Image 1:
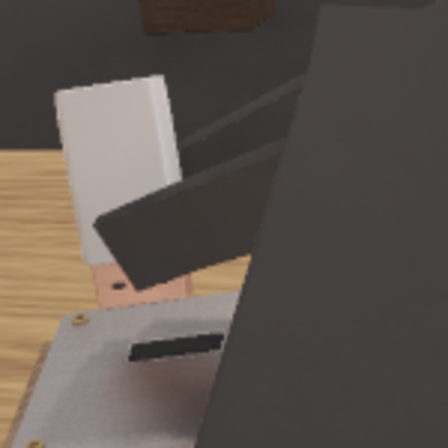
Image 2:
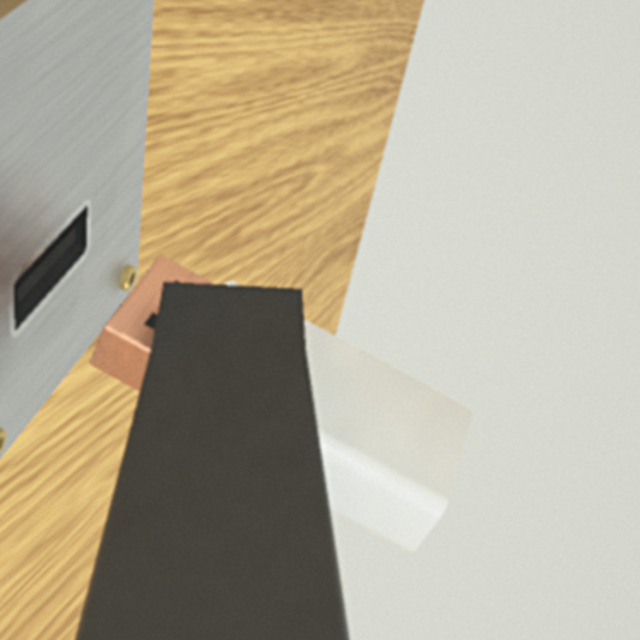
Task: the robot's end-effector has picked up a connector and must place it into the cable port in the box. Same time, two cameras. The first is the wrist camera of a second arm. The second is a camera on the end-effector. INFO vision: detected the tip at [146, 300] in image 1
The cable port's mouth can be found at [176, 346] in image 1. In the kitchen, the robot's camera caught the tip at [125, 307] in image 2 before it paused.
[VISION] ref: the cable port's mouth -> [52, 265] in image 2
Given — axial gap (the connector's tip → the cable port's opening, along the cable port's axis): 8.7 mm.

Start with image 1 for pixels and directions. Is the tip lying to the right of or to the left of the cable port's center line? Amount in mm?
4.4 mm left
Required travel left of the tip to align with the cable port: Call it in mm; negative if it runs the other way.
-4.4
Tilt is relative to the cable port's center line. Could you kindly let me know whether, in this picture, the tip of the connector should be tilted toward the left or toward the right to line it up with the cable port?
The tip should be tilted toward the right.
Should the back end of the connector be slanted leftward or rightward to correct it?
It should be slanted leftward.
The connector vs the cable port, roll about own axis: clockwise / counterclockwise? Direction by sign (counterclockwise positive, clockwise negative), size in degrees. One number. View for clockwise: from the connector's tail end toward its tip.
-4
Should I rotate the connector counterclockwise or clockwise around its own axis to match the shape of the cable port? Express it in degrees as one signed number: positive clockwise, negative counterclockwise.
-4
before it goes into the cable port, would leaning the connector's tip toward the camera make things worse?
yes
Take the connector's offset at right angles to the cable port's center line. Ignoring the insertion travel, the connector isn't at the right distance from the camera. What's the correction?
Bring it closer to the camera.
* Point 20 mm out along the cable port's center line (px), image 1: [160, 270]
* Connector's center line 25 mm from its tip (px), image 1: [128, 197]
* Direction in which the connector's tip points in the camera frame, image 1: [0.15, 0.98, 0.11]
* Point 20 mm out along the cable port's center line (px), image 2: [184, 306]
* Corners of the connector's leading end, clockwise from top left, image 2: [160, 252], [144, 291], [87, 365], [103, 325]
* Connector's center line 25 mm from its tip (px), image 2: [276, 389]
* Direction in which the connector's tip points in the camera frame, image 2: [-0.88, -0.48, 0.08]
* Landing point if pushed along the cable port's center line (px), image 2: [72, 290]
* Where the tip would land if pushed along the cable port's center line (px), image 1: [153, 332]
